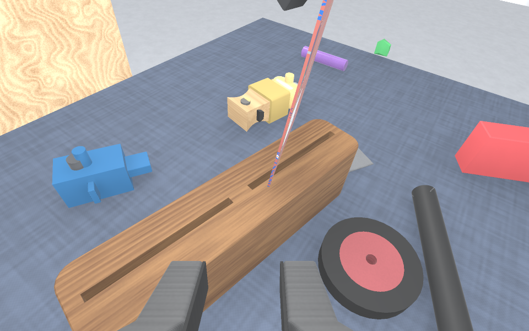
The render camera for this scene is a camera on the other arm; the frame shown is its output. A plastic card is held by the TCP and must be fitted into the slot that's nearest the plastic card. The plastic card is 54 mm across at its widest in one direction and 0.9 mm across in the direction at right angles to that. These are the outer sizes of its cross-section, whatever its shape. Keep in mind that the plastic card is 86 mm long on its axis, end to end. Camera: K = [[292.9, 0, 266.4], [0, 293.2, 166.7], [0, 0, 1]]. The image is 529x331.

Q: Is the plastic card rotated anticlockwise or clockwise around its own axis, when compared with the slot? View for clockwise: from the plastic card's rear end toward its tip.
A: Anticlockwise

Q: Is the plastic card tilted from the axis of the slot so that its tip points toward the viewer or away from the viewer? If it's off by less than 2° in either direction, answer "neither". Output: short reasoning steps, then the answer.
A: If it were straight, the plastic card would be seen about 49° from end-on
It's seen about 48° from end-on
Its rear end leans 49 - 48 = 1° toward the viewer, so its tip points away from the viewer
Answer: neither

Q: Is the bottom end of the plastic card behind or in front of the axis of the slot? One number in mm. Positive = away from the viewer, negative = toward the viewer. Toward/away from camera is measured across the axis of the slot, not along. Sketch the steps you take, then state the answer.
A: Tip at x=284, y=145, slot at x=295, y=157
Gap along the axis ≈ 1.8 mm
Pushed straight in, it lands at x=283, y=148
Its miss has a component of 7.0 px away from the viewer
Scale that way ≈ 1.45 px/mm
Offset = 7.0 / 1.45 = 4.8 mm
Answer: +4.8

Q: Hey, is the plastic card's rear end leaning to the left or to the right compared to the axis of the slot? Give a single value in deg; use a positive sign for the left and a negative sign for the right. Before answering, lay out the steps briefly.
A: Tip at x=284, y=145
50 mm back along its center line: x=316, y=42
If it were straight, that would be at x=299, y=38
The difference has a component of 17.5 px to the right
At about 2.89 px/mm, that's 17.5 / 2.89 = 6.1 mm
Its rear end leans asin(6.1 / 50) = 7° that way, so its tip points to the left
Answer: -7
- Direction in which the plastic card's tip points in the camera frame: [-0.18, 0.66, 0.73]
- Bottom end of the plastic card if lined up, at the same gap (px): x=296, y=154
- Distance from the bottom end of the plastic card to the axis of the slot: 7.9 mm
